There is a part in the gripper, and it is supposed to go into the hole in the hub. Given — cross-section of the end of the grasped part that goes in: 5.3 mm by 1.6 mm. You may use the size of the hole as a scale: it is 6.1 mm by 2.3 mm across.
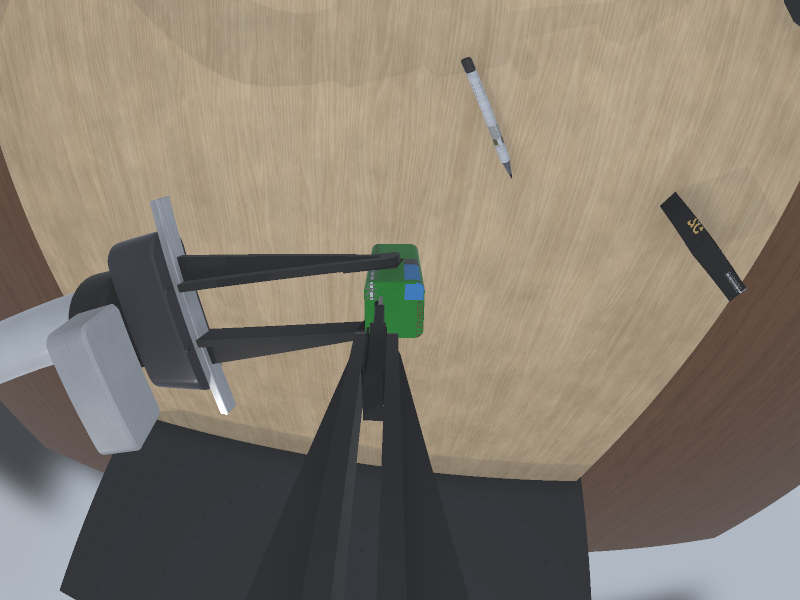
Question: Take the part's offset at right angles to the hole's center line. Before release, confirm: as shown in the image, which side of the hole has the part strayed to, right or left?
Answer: Right
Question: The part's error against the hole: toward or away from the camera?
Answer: Toward
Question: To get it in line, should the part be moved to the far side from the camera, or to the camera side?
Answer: To the far side from the camera, 3.7 mm.
